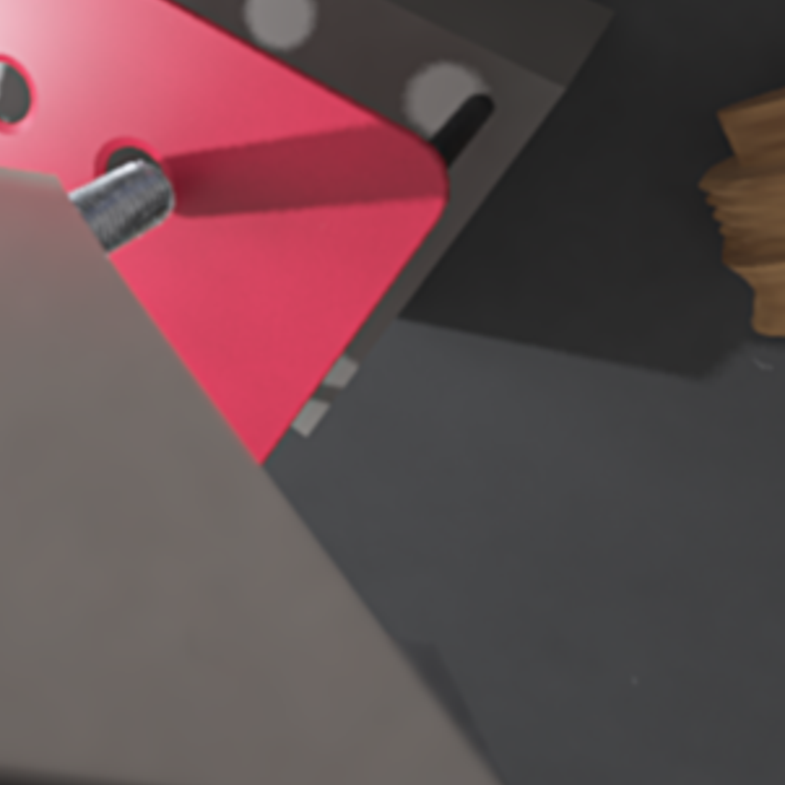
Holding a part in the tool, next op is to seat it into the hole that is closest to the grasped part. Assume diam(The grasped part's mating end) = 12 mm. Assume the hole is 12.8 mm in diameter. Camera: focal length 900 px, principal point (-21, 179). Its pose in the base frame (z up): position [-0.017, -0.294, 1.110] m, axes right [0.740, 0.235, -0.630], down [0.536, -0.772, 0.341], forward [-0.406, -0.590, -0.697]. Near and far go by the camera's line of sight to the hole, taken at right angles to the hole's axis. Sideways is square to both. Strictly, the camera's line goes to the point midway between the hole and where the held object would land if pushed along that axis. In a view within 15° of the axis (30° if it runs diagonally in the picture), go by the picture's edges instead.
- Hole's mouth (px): (132, 180)
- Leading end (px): (144, 195)
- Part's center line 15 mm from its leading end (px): (102, 217)
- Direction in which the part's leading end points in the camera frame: [0.60, -0.23, 0.77]
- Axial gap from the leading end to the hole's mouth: 3 mm
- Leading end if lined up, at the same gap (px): (122, 186)
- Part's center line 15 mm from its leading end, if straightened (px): (98, 227)
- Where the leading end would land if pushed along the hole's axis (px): (154, 188)

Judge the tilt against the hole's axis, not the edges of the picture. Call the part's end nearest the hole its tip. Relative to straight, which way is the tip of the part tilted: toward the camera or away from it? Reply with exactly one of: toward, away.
away

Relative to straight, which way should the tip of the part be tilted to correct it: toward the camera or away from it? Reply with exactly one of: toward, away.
toward

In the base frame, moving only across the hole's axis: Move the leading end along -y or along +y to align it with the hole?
-y

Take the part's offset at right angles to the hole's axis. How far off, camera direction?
3 mm too close to the camera.

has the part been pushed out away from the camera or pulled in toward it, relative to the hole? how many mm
pulled in toward the camera, 3 mm

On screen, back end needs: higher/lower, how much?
Lower, 4°

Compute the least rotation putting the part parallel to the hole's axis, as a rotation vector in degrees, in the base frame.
[8, 1, 0]

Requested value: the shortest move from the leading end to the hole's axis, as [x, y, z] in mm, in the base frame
[-4.3, -1.2, 0.0]
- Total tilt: 8 degrees
